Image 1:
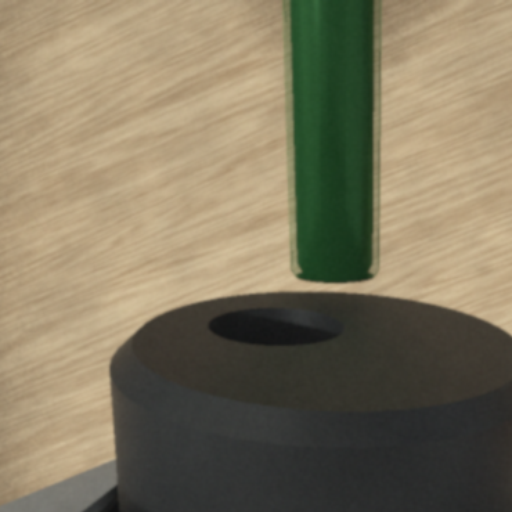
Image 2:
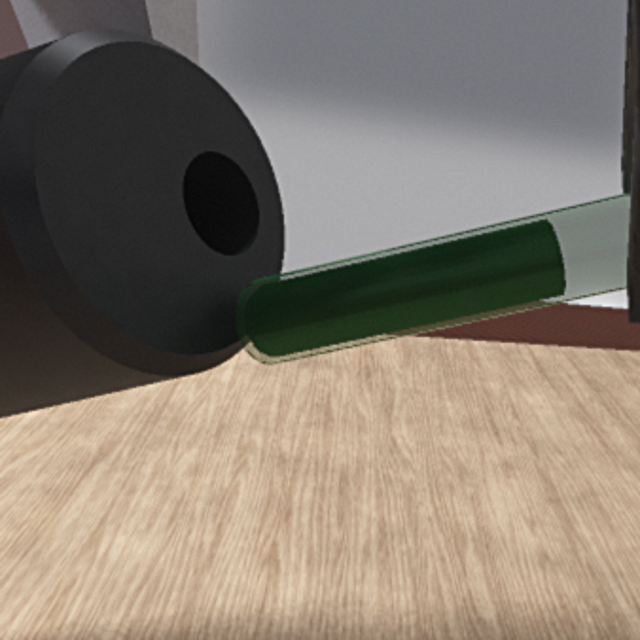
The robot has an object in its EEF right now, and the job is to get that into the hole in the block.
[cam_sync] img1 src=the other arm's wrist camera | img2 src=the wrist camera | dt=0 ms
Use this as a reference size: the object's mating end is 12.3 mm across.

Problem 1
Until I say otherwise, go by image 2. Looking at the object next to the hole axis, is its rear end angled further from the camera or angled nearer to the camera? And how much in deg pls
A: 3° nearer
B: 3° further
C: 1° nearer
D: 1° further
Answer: B

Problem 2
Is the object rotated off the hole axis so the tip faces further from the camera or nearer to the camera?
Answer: Nearer

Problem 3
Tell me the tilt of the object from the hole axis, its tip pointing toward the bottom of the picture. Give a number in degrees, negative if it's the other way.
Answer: -1

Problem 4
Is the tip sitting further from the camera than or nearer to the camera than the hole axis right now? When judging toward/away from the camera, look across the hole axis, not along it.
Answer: Nearer

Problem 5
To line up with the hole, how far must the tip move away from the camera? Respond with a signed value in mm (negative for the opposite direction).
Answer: 2
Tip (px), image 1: [335, 275]
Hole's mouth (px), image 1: [277, 325]
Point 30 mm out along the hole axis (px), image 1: [280, 45]
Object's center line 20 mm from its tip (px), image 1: [333, 123]
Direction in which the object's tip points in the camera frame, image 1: [-0.02, 0.95, 0.31]
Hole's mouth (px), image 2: [223, 203]
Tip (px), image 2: [260, 322]
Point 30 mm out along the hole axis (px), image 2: [409, 151]
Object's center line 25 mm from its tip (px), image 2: [424, 286]
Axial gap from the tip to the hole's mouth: 3 mm
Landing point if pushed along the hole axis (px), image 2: [245, 326]
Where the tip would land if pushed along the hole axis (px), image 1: [334, 293]

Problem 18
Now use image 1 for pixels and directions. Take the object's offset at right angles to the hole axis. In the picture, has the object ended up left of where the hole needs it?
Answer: No
